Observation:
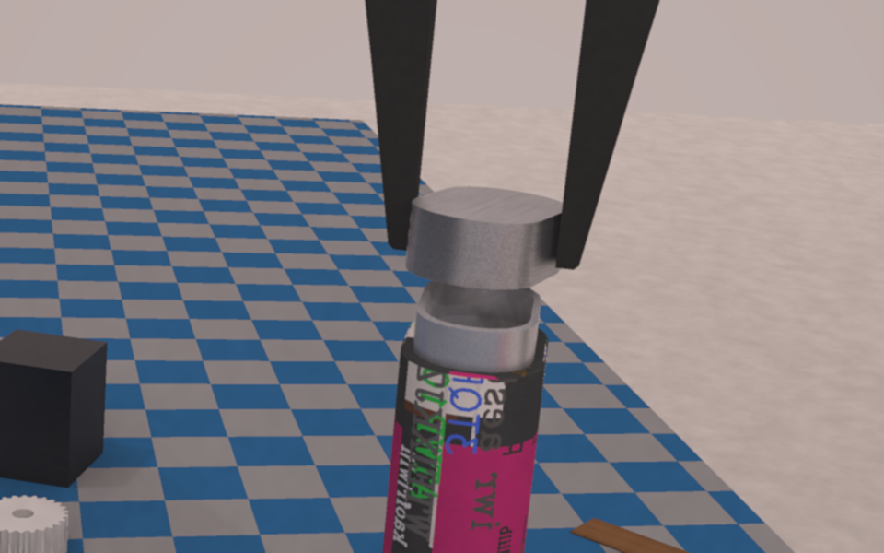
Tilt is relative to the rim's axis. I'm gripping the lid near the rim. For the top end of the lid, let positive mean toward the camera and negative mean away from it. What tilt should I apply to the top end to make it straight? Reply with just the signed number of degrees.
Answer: 3
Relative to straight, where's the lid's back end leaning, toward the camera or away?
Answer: It's leaning away from the camera.
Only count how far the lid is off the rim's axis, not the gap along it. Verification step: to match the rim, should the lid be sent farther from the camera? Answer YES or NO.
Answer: NO
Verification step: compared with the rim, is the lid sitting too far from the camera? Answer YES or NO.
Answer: YES
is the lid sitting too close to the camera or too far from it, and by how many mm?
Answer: too far from the camera, 26 mm
